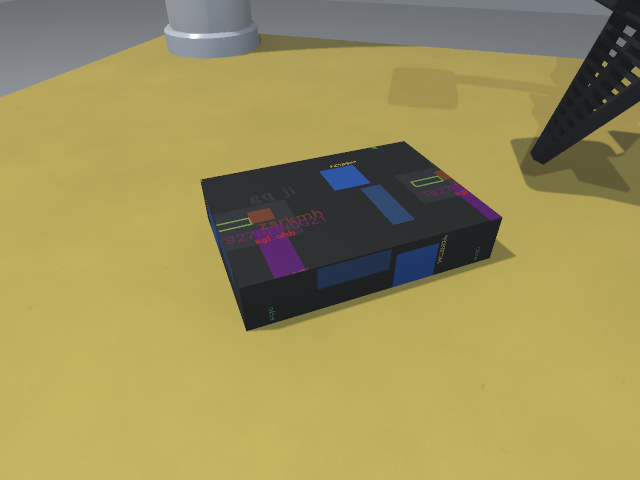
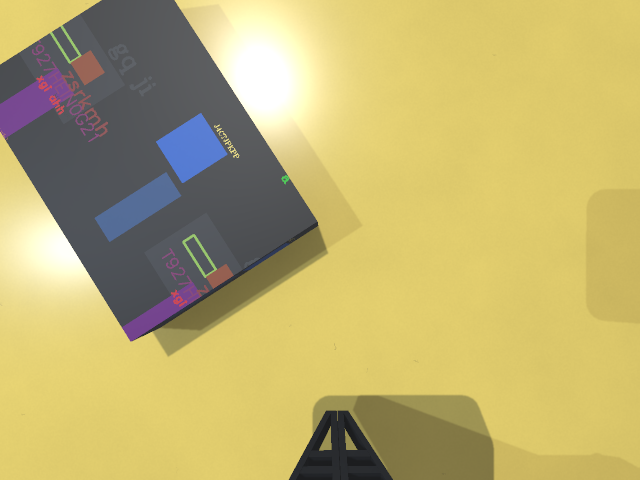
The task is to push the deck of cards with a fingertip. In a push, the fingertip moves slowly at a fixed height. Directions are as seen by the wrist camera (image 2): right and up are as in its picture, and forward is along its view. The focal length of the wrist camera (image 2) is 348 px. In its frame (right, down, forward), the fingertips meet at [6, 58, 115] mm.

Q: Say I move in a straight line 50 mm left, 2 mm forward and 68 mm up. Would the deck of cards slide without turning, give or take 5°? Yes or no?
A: Yes

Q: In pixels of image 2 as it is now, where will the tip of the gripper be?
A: [189, 211]

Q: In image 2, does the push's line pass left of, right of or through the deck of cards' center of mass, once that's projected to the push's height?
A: Through it

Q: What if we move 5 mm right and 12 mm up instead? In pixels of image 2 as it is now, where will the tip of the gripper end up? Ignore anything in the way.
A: [352, 379]
